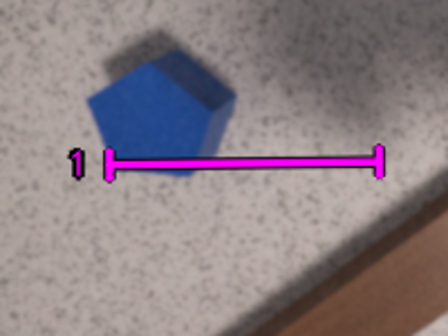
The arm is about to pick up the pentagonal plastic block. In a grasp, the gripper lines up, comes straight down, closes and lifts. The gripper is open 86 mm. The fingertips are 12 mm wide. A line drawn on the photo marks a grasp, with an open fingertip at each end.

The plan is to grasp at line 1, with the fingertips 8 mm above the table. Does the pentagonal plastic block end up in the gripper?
No.
